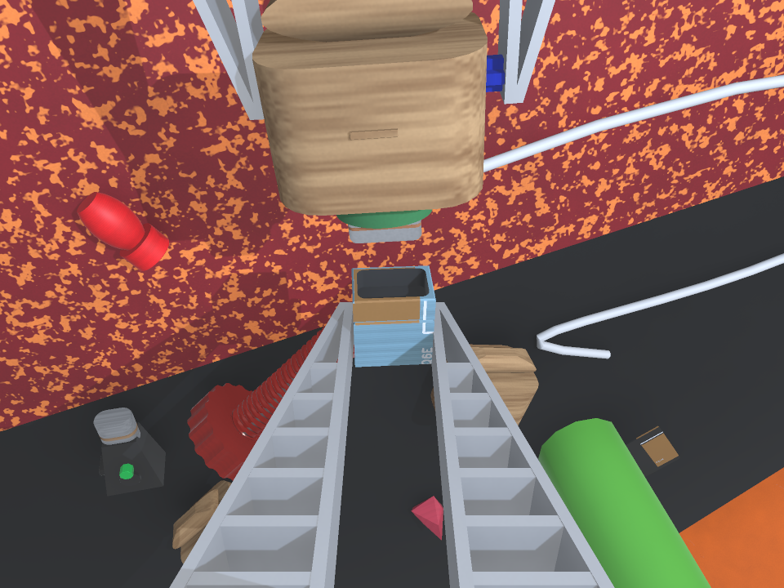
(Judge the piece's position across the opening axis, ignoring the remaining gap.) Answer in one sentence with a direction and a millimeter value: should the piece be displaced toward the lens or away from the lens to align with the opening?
It should be displaced 2 mm toward the lens.
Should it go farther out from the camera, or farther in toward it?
Farther in toward the camera, 2 mm.
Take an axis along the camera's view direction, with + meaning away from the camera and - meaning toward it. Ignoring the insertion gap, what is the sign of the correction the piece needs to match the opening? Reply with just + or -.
-
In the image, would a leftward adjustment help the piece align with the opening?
No
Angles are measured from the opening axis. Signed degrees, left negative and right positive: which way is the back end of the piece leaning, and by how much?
-4°
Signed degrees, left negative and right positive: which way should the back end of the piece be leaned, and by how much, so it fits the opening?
+4°
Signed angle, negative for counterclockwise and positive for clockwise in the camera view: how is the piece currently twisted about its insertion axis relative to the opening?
4°
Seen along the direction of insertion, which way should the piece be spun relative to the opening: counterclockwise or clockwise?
It should be spun counterclockwise.
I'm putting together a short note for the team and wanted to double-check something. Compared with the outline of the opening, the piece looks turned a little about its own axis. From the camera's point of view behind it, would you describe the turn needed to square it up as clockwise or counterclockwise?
Counterclockwise
